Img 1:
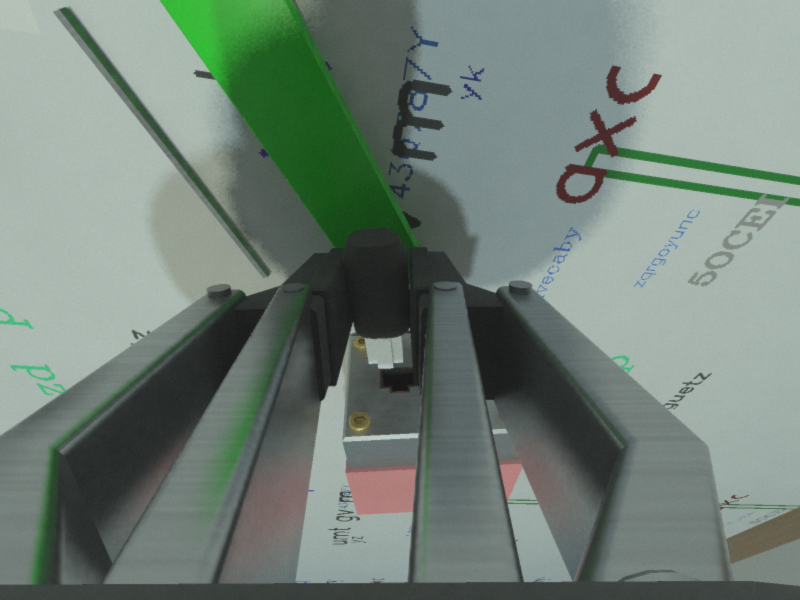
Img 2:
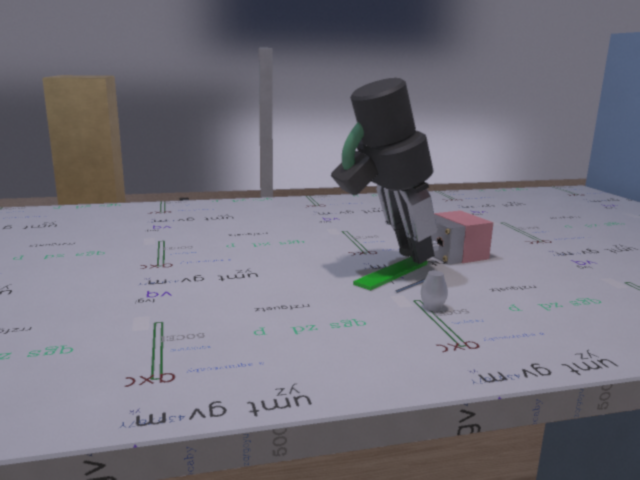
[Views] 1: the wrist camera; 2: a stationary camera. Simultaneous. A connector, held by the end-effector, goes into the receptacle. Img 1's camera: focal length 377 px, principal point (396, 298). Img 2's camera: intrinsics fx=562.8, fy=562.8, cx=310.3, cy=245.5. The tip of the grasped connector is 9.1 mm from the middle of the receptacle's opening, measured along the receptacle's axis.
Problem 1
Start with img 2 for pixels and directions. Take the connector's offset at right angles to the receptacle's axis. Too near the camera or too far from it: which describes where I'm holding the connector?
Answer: Too near the camera.

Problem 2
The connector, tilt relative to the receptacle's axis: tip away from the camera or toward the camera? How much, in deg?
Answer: 1.3° away

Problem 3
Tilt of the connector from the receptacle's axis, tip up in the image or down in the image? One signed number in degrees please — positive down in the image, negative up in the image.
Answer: -1.2
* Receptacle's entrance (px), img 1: (399, 377)
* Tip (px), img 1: (386, 356)
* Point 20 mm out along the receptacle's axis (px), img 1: (397, 339)
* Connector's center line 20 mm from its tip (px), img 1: (381, 314)
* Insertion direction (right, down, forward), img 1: [0.03, 0.74, 0.67]
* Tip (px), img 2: (435, 246)
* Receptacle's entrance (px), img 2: (439, 242)
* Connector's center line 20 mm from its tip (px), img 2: (421, 248)
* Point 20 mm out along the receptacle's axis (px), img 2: (426, 244)
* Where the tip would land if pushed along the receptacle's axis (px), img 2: (441, 245)
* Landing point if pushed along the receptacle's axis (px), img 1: (387, 372)
